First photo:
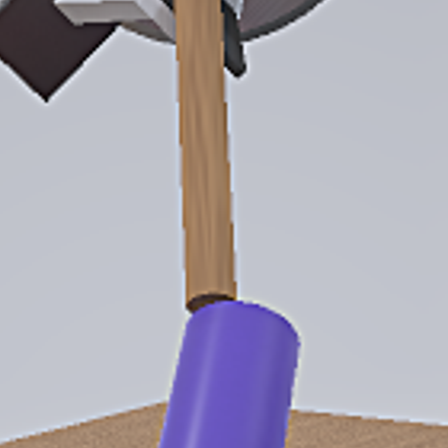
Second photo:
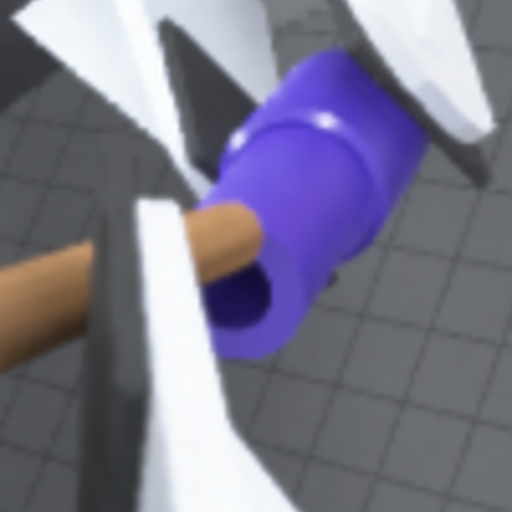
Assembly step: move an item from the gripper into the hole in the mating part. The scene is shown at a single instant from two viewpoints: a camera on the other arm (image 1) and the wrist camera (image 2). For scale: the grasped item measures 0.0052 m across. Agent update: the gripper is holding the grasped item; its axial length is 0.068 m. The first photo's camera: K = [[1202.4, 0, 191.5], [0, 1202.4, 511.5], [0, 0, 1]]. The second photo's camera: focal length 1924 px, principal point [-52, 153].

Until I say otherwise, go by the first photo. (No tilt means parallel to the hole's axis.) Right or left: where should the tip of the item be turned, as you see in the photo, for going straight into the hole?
left
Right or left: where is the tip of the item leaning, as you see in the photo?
right
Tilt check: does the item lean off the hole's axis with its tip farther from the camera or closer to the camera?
Farther
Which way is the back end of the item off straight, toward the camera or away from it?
Toward the camera, by 11°.
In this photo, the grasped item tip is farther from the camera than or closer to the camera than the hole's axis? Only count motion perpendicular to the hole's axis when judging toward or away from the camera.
Closer
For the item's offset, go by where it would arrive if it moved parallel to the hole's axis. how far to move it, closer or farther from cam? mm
farther, 3.3 mm
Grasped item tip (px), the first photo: [211, 305]
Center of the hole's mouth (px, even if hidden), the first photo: [242, 340]
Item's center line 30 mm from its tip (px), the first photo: [200, 62]
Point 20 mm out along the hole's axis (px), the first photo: [268, 202]
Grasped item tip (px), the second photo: [229, 235]
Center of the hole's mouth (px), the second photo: [228, 289]
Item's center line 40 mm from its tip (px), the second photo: [53, 300]
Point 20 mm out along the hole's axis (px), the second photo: [144, 403]
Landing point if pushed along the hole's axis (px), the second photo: [233, 230]
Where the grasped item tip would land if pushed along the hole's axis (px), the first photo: [210, 312]
